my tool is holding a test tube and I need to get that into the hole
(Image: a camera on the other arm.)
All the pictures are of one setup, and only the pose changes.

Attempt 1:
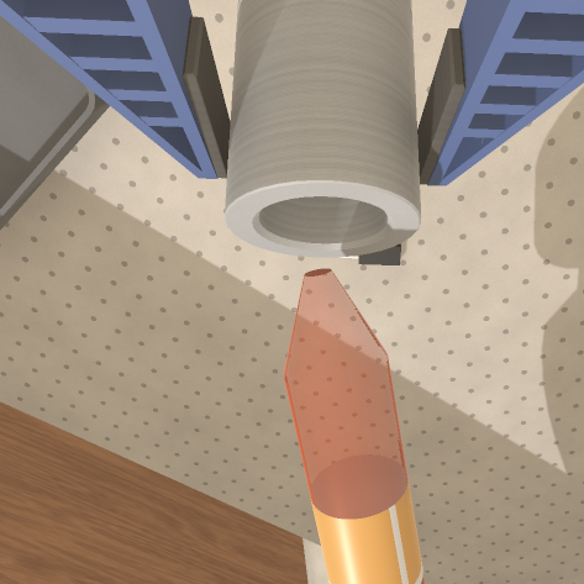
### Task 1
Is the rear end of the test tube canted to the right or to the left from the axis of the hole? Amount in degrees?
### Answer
right, 11°

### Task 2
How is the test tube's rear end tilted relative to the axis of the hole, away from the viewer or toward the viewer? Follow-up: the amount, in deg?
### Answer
away, 31°

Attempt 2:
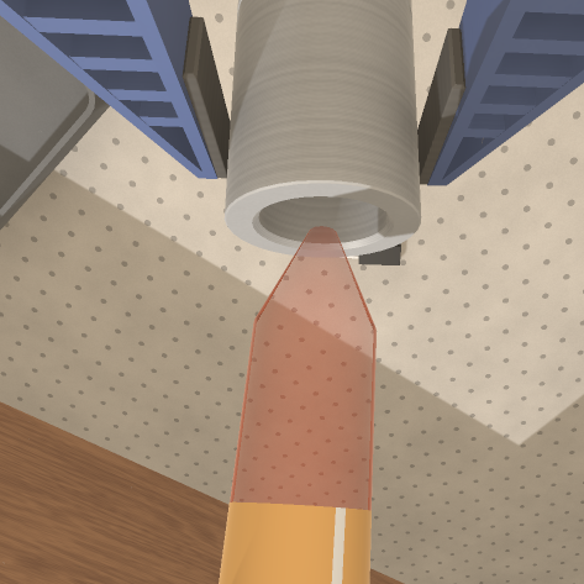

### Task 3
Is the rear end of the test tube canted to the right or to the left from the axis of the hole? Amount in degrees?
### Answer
left, 4°

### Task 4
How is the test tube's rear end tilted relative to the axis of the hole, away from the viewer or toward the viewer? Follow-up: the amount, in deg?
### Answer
toward, 9°
